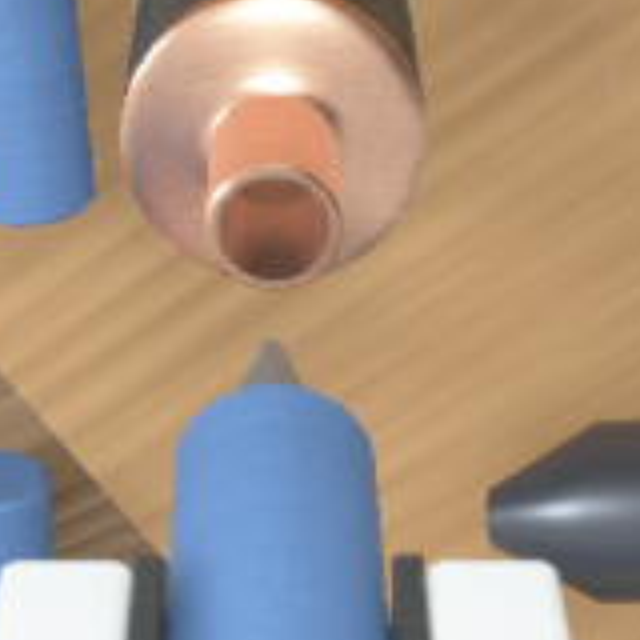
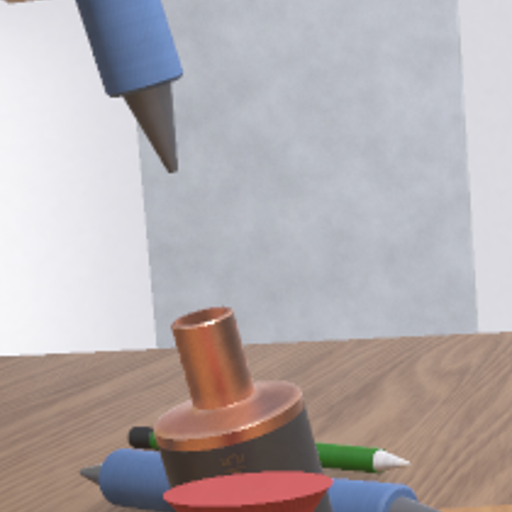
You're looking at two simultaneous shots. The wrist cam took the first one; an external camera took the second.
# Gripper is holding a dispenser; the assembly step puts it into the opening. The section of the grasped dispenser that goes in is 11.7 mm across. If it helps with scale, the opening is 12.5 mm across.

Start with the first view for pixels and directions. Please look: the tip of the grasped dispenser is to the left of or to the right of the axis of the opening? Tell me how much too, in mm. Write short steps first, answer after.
Tip at [271, 349], opening at [273, 229]
Gap along the axis ≈ 35.1 mm
Pushed straight in, it lands at [271, 197]
Its miss has a component of 2.5 px left
Scale that way ≈ 9.13 px/mm
Offset = 2.5 / 9.13 = 0.3 mm
So: Left, 0.3 mm
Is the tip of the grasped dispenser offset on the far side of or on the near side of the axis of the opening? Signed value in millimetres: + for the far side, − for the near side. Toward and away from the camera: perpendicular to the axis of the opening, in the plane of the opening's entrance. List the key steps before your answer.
The first view: tip at [271, 349], opening at [273, 229]
The second view: tip at [173, 172], opening at [201, 316]
Let g be the gap along the axis, d the offset away from the first view's camera, and s the offset to the right in the first view
s ≈ -0.3 mm
In the first view it looks 11.3 mm out along the axis: 0.42 g + 0.91 d = 11.3
In the second view it looks 33.5 mm out along the axis: 0.97 g + 0.18 d - 0.15 s = 33.5
Solving: g = 35.2 mm, d = -3.8 mm
So: -3.8
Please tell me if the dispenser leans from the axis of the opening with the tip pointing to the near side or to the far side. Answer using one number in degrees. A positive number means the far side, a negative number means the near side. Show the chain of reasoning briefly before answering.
If it were straight, the dispenser would be seen about 28° from end-on
It's seen about 31° from end-on
Its tail end leans 31 - 28 = 3° to the far side, so its tip points to the near side
So: -3
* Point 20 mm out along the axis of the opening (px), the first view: [274, 313]
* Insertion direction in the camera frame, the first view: [0.00, -0.57, 0.82]
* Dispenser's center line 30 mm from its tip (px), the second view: [131, 42]
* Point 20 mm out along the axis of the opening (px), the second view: [179, 235]
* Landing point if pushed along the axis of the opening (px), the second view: [213, 316]
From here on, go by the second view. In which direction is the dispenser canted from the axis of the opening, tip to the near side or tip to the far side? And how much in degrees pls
Near side, 2°
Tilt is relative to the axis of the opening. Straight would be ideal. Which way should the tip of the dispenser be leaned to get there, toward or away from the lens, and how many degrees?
Away from the lens, 2°
